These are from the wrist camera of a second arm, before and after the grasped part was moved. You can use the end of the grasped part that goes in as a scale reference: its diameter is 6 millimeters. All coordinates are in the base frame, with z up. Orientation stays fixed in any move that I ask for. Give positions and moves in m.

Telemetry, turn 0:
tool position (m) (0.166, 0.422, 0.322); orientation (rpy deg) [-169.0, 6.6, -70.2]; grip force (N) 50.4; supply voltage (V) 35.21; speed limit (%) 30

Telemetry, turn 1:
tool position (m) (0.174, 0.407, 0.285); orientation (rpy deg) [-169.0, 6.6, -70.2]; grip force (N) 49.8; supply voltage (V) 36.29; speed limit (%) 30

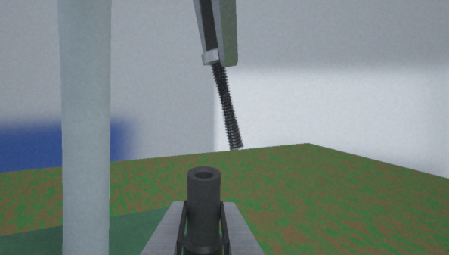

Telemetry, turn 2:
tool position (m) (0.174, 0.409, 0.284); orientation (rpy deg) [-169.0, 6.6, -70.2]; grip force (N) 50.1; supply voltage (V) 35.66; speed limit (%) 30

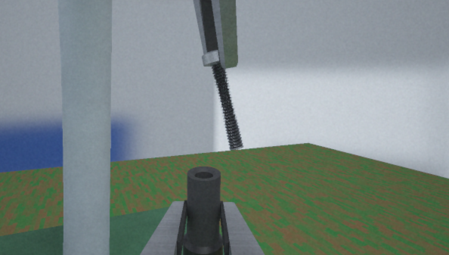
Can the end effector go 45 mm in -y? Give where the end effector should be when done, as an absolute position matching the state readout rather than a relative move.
(0.174, 0.364, 0.284)
